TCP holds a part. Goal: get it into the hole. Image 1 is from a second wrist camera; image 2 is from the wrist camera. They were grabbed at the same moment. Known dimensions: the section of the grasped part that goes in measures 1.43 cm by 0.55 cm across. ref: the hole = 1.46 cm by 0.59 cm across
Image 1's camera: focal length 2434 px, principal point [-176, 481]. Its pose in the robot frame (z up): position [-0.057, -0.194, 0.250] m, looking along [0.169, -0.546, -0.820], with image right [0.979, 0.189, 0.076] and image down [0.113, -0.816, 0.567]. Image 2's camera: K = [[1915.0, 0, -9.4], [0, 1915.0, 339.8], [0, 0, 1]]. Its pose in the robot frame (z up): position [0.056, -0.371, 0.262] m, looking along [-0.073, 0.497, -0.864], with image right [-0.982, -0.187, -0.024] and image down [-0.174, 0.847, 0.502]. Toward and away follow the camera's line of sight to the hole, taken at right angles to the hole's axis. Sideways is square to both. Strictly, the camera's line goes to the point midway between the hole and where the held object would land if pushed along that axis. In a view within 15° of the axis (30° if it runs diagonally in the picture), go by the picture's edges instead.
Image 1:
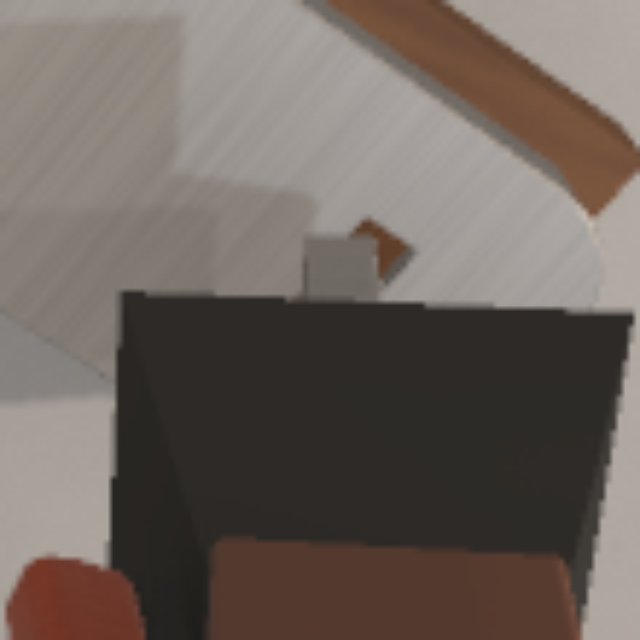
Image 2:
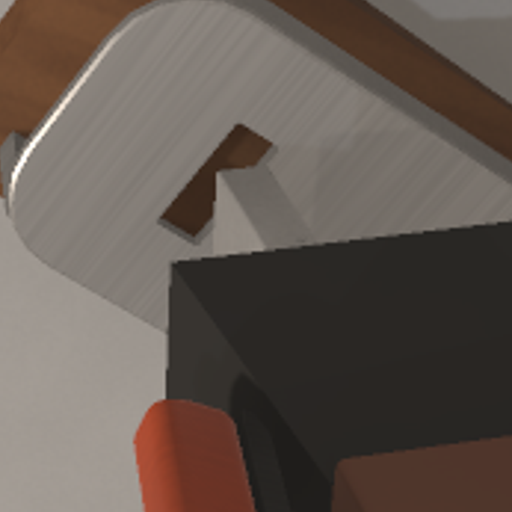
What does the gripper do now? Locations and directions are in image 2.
Swing the part's back end 7° left and 3° to the near side, pivoting on its leading end. Turn it 36° clockwise, as seen from its back end. Shift the part 1 mm left and 2 mm to the near side. Then slide it straight in.
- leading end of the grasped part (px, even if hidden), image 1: [332, 309]
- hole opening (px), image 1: [335, 297]
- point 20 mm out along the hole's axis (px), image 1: [380, 413]
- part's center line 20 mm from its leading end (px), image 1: [343, 428]
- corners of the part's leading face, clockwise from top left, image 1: [307, 234], [372, 237], [357, 382], [294, 379]
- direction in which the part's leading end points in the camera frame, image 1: [0.14, -0.51, 0.85]
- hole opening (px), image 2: [217, 185]
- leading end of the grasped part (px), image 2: [237, 224]
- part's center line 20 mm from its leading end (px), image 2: [297, 325]
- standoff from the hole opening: 6 mm
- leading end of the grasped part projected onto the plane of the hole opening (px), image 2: [229, 199]
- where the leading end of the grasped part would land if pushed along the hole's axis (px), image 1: [321, 279]
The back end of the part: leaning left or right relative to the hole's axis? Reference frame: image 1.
left
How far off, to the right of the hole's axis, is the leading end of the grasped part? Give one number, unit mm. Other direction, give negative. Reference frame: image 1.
-1
